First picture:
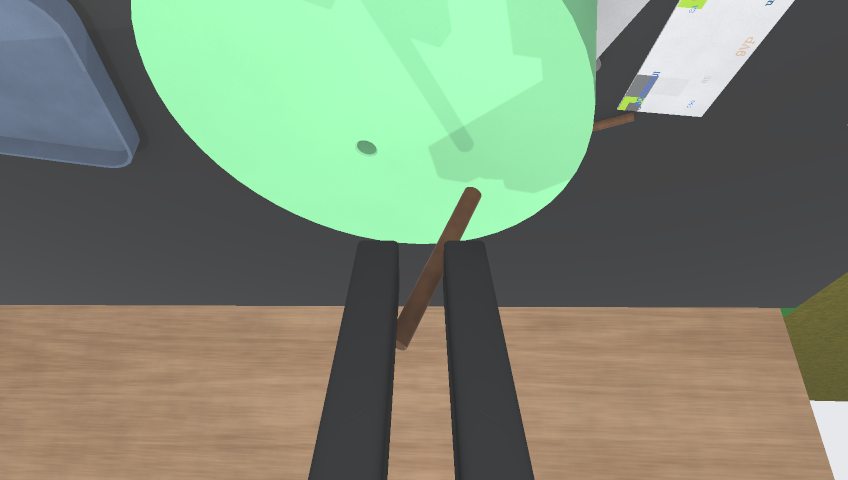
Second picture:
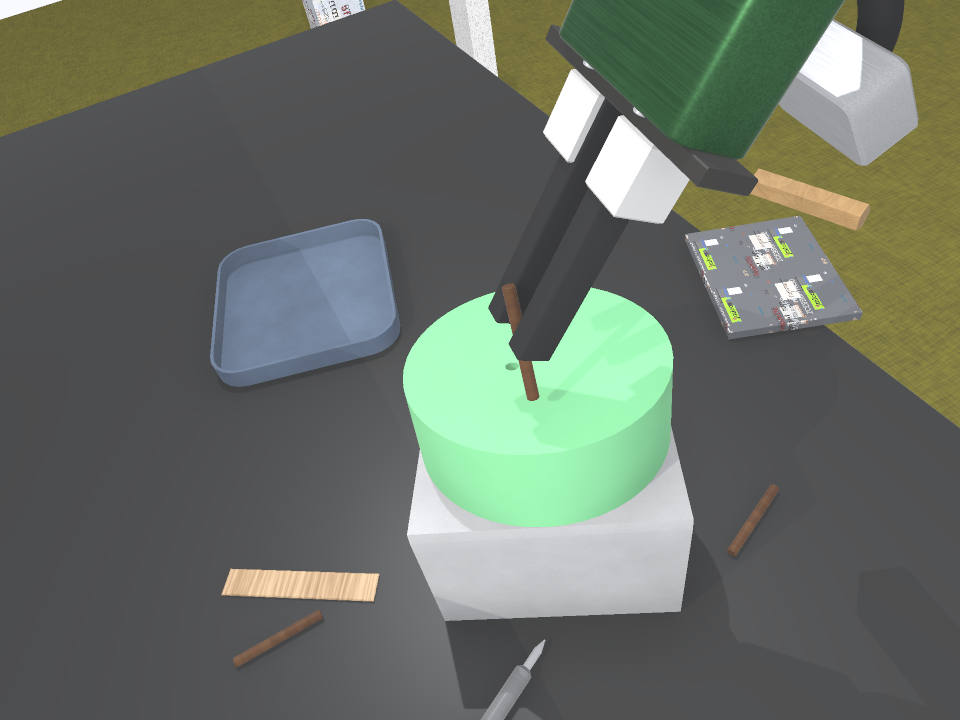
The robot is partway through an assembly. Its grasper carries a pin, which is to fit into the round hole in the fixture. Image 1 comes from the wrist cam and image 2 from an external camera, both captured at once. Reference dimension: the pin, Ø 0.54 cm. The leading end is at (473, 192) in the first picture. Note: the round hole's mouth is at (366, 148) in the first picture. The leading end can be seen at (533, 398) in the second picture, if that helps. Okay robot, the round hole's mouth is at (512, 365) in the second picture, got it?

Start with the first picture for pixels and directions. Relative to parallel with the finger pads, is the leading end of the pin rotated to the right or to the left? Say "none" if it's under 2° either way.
right
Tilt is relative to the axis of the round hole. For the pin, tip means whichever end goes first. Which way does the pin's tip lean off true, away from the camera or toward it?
Toward
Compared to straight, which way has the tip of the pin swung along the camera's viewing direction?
Toward the camera
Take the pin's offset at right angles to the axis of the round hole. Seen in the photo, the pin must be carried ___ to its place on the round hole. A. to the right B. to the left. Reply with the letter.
B
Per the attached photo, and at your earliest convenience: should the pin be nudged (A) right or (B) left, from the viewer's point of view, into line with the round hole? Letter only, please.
B
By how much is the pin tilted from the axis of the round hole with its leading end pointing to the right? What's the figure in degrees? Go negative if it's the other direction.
13
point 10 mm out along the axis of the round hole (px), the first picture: (357, 173)
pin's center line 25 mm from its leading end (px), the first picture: (439, 258)
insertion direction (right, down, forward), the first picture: [0.20, -0.83, 0.53]
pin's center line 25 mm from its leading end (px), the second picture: (521, 346)
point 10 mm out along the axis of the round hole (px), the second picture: (509, 348)
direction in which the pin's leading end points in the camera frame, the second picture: [0.22, 0.88, 0.42]
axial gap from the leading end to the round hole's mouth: 7.9 mm
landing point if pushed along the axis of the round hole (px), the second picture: (535, 411)
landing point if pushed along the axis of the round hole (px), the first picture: (477, 172)
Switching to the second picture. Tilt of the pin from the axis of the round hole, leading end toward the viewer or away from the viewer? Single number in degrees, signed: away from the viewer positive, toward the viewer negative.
-12
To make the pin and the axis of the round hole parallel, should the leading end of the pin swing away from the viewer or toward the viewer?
away
